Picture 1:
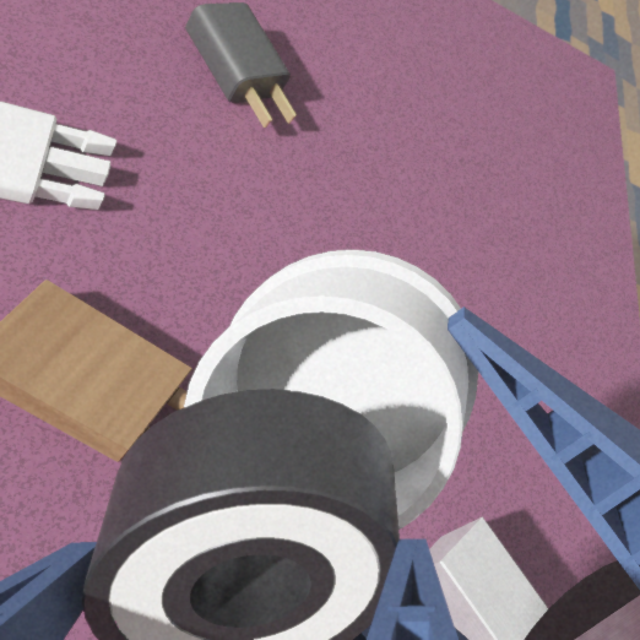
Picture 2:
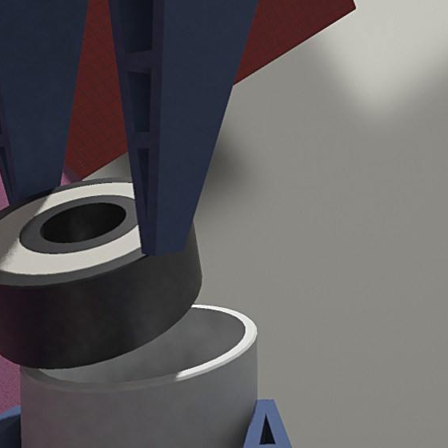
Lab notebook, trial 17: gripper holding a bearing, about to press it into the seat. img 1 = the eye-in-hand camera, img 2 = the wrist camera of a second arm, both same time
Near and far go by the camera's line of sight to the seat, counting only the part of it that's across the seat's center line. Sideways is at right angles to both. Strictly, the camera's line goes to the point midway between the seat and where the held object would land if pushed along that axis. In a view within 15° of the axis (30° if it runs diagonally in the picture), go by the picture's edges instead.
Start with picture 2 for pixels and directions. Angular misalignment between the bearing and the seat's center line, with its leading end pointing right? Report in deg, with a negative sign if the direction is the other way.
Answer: 9
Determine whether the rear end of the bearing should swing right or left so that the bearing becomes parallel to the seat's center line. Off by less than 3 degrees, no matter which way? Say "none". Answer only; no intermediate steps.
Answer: right
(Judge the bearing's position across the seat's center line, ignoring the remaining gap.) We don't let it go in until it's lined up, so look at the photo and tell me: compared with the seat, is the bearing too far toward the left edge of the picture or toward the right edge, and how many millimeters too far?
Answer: Toward the left edge, 7.4 mm
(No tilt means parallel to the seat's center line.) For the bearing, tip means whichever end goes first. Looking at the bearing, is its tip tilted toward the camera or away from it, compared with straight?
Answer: away
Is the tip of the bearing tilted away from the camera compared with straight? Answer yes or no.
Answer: yes
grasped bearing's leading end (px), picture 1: x=261, y=486
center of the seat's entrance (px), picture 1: x=324, y=428
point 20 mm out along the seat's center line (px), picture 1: x=285, y=503
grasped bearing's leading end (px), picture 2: x=103, y=294
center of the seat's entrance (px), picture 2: x=148, y=337
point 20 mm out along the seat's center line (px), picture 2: x=146, y=232
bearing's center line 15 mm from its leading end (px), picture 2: x=85, y=226
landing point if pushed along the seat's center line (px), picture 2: x=104, y=338
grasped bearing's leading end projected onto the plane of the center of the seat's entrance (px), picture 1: x=279, y=456
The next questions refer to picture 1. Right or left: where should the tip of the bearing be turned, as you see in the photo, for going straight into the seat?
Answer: right
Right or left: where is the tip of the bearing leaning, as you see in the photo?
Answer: left
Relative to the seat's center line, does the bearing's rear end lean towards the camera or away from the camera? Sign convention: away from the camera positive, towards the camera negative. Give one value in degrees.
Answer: 12
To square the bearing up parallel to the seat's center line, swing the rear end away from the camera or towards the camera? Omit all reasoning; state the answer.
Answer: towards
